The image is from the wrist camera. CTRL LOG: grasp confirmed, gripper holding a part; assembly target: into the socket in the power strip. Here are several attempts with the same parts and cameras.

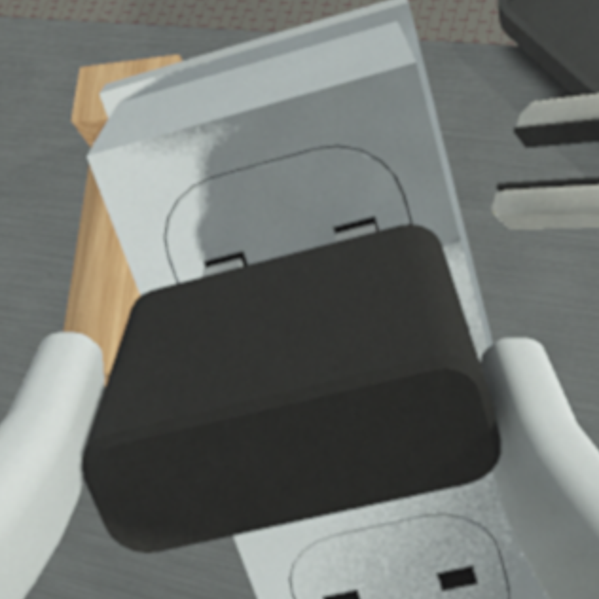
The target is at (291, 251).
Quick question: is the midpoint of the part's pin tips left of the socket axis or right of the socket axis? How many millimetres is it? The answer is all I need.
Left, 0.1 mm
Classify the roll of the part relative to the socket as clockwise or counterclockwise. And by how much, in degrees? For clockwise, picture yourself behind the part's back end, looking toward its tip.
0 degrees
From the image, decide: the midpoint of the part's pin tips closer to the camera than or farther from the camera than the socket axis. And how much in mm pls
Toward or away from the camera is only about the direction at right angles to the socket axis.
Closer, 0.3 mm

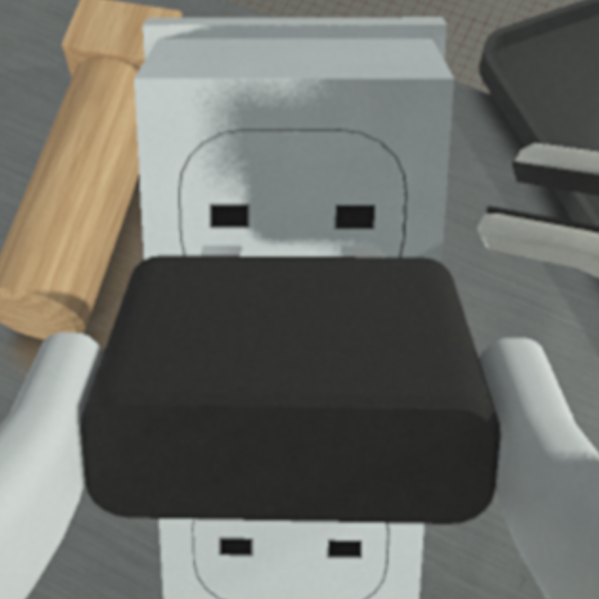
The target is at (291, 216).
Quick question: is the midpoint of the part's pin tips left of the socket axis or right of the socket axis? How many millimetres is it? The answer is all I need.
0.0 mm
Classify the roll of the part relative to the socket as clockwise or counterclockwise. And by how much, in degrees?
0 degrees
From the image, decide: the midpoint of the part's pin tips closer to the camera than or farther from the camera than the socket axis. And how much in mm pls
0.0 mm

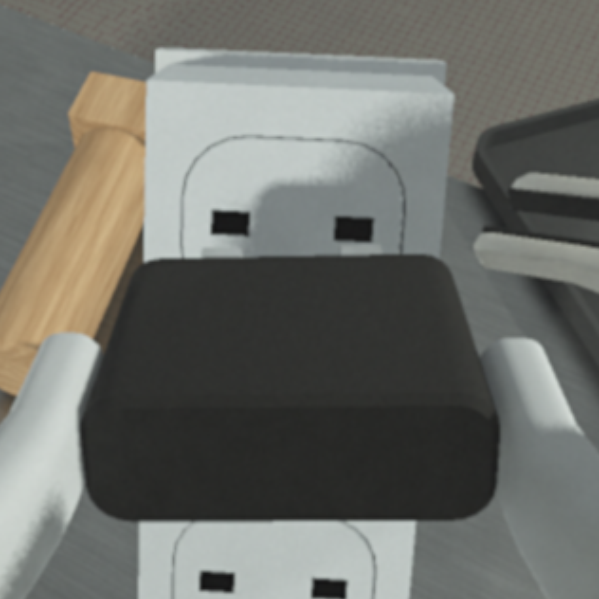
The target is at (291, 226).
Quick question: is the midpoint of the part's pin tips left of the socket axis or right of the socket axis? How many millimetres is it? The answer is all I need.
Right, 0.1 mm
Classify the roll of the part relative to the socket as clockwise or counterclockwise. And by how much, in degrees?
Counterclockwise, 4 degrees
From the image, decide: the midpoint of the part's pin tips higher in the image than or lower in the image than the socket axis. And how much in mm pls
Lower, 0.1 mm

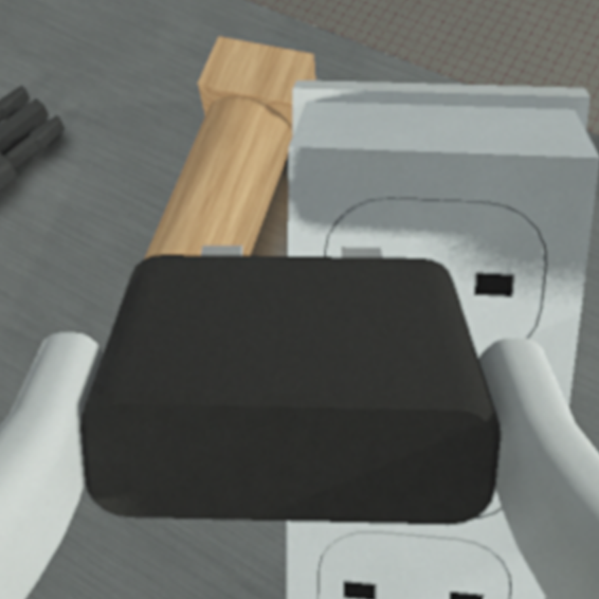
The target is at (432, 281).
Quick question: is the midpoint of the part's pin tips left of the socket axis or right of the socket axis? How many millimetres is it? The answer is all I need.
Left, 24.2 mm
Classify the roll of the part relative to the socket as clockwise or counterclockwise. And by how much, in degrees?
0 degrees
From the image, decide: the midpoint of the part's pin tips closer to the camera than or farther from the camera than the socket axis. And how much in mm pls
Closer, 12.1 mm

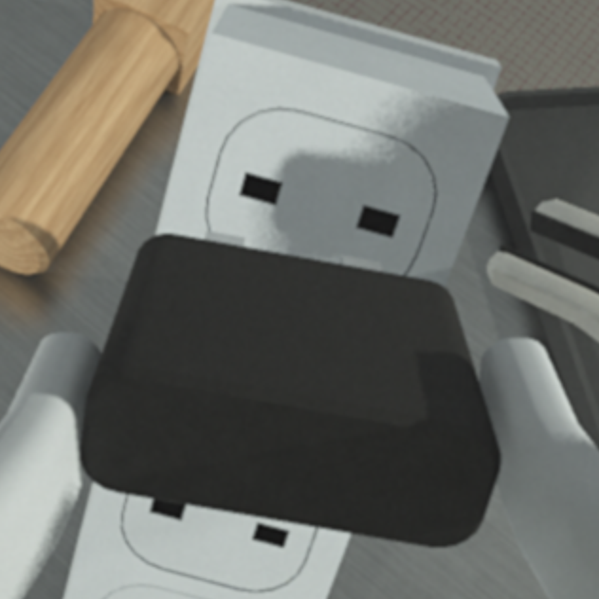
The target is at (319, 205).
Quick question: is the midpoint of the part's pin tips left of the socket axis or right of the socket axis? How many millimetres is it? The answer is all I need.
Left, 4.3 mm
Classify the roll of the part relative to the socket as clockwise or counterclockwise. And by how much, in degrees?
Counterclockwise, 5 degrees
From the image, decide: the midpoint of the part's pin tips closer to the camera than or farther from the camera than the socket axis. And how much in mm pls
Farther, 0.7 mm

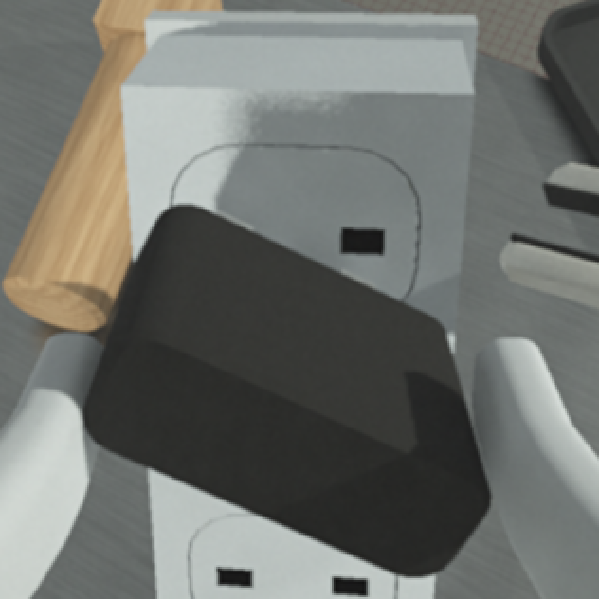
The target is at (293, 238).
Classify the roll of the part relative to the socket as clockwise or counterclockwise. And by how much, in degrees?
Clockwise, 27 degrees
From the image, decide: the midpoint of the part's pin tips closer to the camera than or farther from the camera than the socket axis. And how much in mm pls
Farther, 2.7 mm

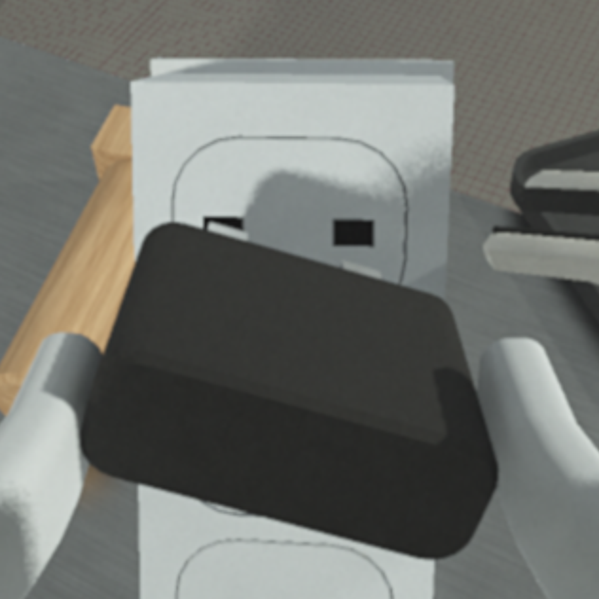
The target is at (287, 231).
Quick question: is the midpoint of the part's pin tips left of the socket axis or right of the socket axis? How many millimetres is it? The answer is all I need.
Right, 1.2 mm
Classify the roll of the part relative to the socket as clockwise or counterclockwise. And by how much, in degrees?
Clockwise, 17 degrees
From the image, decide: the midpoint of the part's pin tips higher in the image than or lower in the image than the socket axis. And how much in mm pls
Lower, 2.2 mm

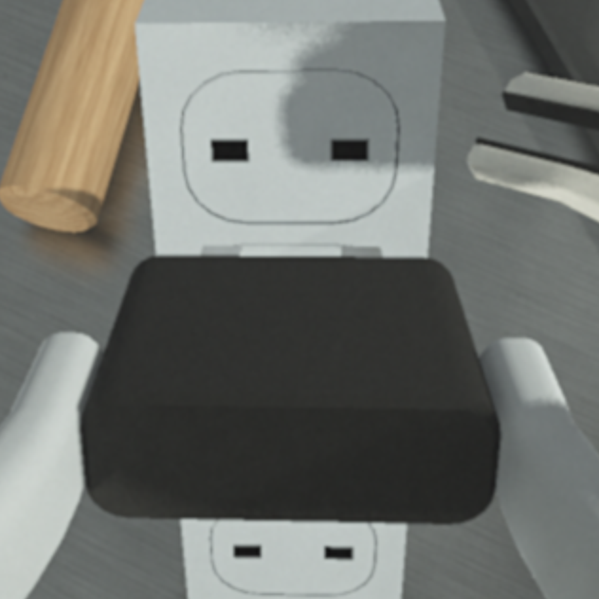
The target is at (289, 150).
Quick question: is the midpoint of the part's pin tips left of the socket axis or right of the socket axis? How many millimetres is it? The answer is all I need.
Right, 0.8 mm
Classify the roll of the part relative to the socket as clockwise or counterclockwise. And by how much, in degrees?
Clockwise, 1 degree
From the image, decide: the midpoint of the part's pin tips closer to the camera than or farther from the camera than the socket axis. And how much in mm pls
Farther, 3.1 mm
